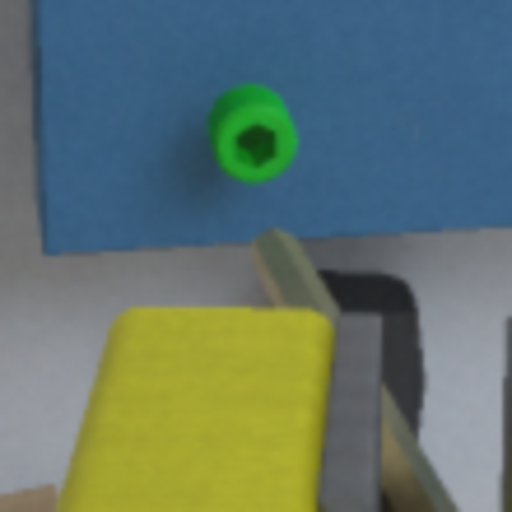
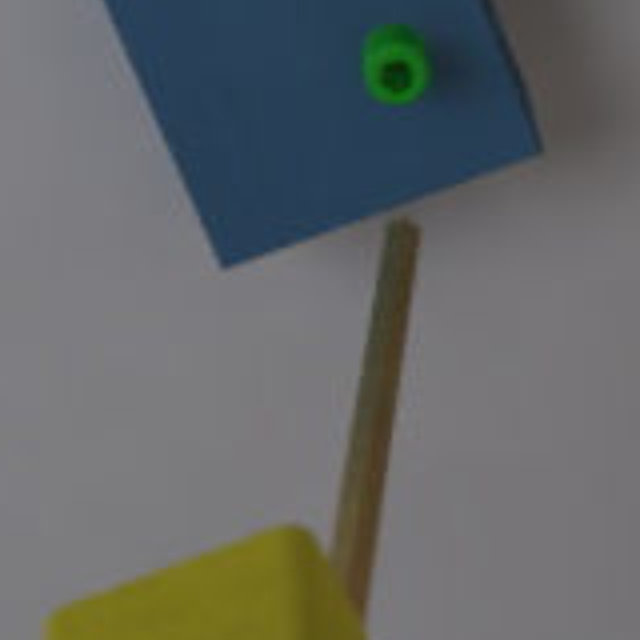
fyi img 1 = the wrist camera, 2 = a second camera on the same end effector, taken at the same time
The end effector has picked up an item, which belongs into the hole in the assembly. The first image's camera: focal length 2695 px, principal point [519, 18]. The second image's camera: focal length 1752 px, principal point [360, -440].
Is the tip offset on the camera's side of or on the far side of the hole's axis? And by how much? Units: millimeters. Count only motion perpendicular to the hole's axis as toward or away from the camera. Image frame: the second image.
far side, 2.0 mm
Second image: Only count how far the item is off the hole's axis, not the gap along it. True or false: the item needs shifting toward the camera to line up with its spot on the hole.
True
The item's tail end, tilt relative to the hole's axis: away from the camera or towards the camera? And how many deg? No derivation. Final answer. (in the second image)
away, 3°
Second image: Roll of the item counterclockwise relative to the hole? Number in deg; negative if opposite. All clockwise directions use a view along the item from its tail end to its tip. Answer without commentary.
0
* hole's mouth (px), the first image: [255, 145]
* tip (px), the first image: [273, 249]
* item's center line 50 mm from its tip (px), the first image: [415, 506]
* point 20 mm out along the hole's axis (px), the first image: [295, 253]
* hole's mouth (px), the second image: [397, 76]
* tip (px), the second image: [403, 233]
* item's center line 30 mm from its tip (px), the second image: [356, 525]
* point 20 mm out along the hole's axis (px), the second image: [409, 193]
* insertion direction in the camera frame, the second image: [-0.02, -0.18, 0.98]
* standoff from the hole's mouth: 22.3 mm
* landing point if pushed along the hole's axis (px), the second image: [391, 97]
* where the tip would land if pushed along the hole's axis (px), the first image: [232, 130]
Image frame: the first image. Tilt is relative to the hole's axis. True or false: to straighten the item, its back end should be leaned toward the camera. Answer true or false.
false
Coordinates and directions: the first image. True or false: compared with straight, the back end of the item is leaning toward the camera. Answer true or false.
true
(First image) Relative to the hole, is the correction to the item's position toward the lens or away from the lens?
Away from the lens
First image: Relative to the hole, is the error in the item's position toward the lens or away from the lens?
Toward the lens
